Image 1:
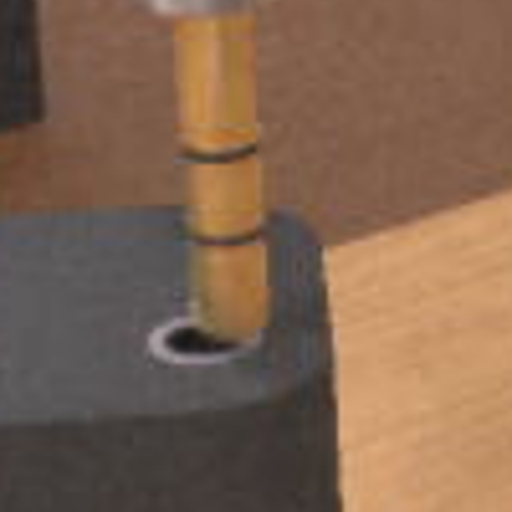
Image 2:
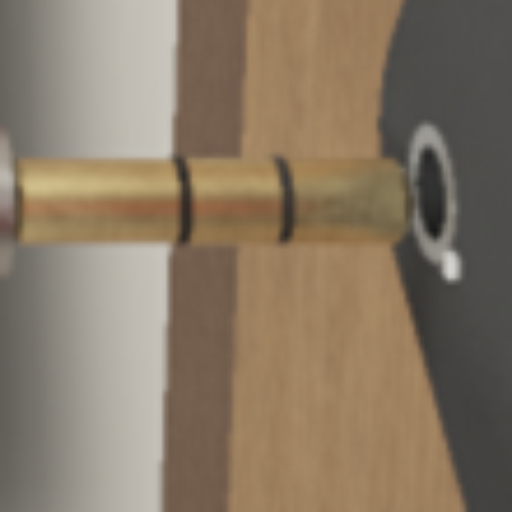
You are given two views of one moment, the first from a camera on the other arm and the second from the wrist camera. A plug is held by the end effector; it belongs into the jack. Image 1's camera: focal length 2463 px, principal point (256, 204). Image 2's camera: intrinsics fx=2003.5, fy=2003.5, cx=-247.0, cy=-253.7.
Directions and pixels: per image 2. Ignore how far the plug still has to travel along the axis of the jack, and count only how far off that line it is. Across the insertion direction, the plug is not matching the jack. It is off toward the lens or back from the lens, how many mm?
Back from the lens, 3 mm.
